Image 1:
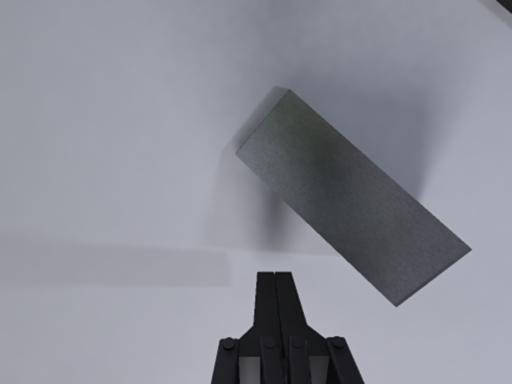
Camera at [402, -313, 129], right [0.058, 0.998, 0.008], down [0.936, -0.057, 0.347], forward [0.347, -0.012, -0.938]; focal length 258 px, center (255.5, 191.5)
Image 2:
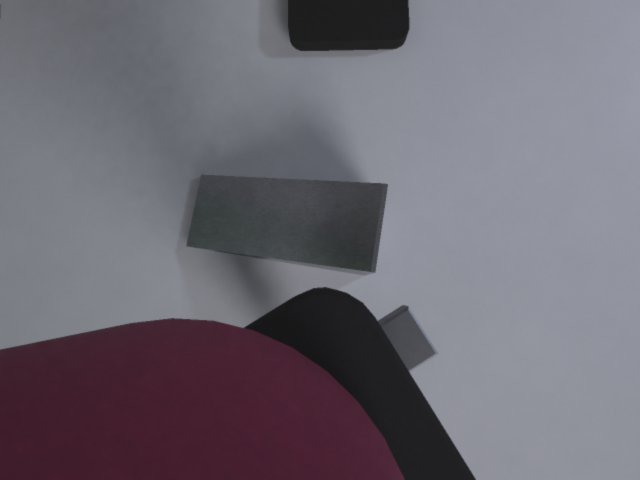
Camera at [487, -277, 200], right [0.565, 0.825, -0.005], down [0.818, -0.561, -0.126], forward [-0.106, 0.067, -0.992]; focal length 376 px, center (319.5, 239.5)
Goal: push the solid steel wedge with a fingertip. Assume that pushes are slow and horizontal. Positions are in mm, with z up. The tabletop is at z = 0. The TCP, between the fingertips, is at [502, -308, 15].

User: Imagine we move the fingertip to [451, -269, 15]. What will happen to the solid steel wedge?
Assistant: It slides, and turns clockwise by about 30° (seen from above).

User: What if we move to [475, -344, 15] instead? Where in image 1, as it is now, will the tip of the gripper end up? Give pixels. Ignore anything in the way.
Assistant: [202, 250]
